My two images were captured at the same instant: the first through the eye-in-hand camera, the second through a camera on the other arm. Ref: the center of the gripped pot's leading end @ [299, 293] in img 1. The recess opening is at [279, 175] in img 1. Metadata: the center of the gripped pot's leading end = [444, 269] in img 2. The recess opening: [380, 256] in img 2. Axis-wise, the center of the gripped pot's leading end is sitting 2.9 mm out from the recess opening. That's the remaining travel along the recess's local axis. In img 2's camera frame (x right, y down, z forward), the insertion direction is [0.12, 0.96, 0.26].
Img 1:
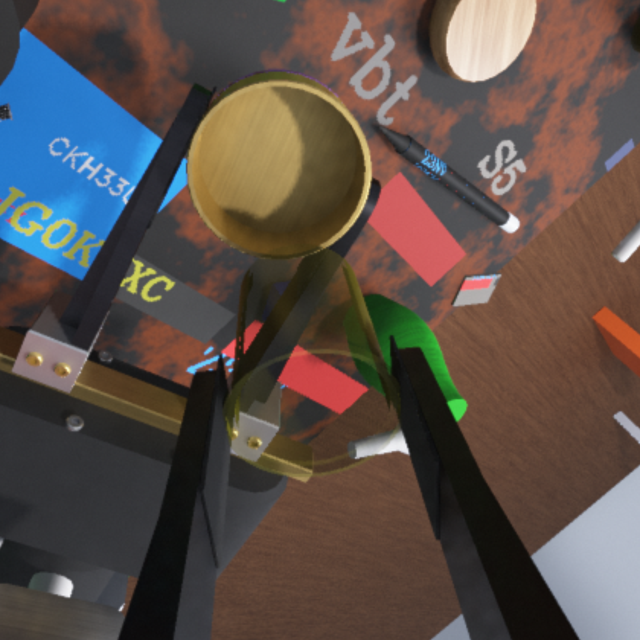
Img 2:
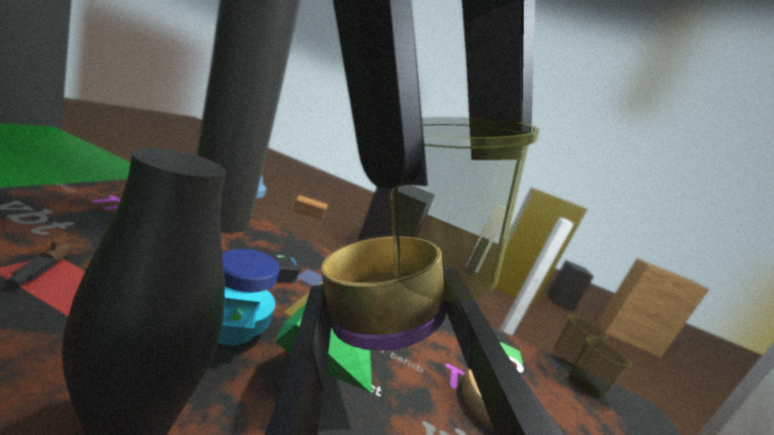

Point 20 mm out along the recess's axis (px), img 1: [281, 201]
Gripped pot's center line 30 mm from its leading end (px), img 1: [310, 381]
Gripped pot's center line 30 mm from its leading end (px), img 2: [454, 166]
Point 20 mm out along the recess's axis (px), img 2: [373, 202]
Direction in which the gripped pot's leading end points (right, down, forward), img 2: [0.00, 0.92, 0.40]
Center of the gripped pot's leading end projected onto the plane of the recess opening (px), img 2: [445, 278]
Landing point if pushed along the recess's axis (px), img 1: [298, 288]

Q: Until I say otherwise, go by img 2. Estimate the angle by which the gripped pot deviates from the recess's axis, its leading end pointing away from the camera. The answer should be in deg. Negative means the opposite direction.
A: 8

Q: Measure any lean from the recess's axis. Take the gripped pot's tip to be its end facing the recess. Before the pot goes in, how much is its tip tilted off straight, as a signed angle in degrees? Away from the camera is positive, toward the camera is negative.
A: +8°

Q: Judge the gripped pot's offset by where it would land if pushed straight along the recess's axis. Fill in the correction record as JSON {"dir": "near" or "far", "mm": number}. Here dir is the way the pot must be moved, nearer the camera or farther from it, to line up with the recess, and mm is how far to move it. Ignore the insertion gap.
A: {"dir": "far", "mm": 22}

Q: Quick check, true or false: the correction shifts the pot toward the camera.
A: False

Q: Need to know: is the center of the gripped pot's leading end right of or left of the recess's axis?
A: Right

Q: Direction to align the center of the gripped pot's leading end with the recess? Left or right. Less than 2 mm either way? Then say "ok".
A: Left

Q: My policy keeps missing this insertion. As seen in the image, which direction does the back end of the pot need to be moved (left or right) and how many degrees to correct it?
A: Left, 7 degrees

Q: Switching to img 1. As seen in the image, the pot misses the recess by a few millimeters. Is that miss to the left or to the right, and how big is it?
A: To the right, 2 mm
